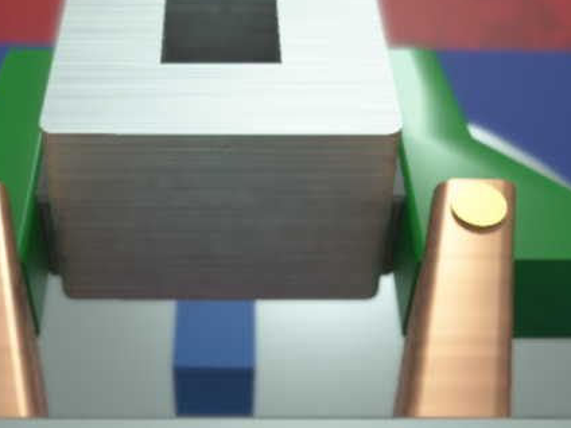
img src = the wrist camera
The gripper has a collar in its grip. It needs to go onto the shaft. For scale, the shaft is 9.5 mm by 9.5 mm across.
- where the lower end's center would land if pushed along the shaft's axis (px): [220, 330]

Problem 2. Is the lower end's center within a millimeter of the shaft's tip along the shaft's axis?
no
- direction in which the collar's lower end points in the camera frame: [0.00, 0.79, 0.61]

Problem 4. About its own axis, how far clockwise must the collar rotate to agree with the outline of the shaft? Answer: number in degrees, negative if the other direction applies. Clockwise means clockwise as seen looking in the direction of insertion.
1.2
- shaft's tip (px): [214, 330]
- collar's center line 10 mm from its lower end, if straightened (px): [220, 122]
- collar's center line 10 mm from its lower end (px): [220, 114]
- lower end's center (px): [220, 191]
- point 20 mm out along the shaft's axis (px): [214, 223]

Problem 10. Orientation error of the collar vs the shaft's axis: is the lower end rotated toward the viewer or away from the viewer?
toward

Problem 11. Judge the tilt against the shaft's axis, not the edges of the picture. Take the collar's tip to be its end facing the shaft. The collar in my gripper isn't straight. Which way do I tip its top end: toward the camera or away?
Toward the camera.
